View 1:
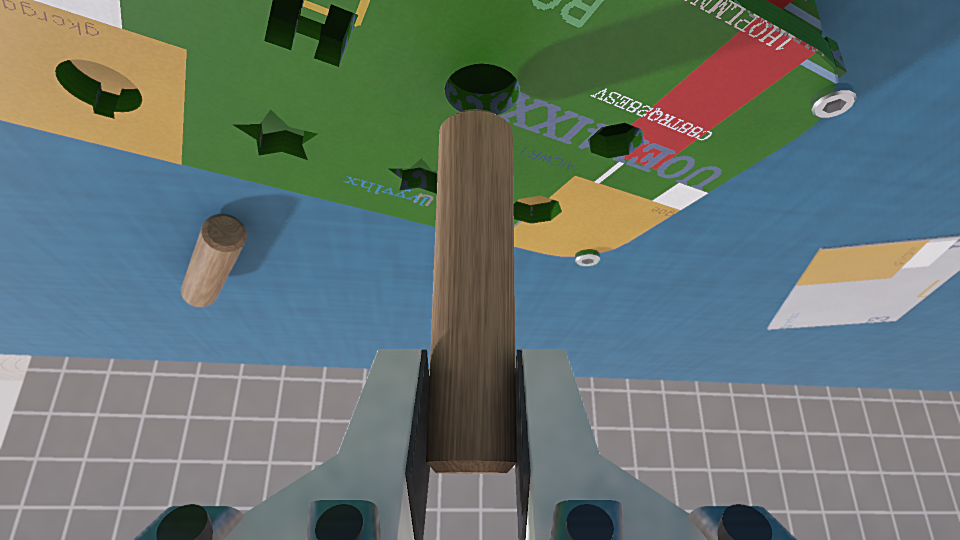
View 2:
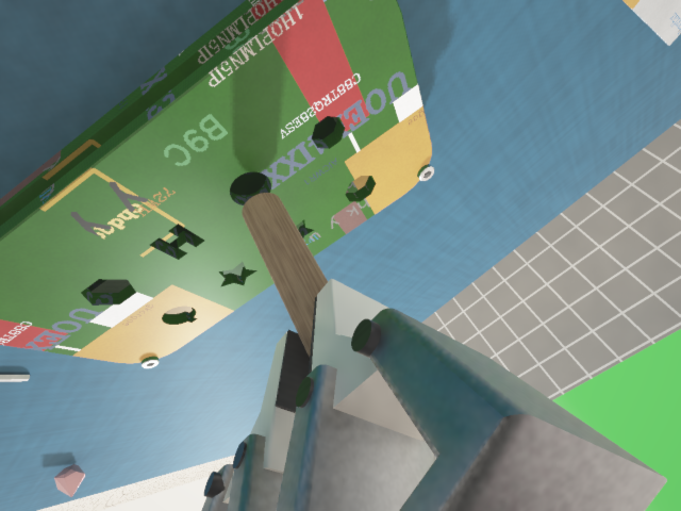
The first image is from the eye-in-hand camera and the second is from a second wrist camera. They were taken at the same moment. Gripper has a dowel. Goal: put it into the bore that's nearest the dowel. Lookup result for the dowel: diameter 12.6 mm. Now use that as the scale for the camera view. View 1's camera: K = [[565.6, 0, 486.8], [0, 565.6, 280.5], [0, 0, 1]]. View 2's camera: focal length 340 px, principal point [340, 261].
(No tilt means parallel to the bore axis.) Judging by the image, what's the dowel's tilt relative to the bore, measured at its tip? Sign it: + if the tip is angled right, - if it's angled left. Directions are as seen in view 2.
-2°
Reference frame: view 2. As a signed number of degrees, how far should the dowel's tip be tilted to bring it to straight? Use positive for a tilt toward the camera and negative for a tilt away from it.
-3°
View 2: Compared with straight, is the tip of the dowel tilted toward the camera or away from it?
The tip is tilted 3° toward the camera.
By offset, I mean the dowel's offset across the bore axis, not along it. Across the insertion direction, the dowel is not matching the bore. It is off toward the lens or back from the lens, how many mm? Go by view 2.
Back from the lens, 2.1 mm.
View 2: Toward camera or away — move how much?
2.1 mm toward the camera.
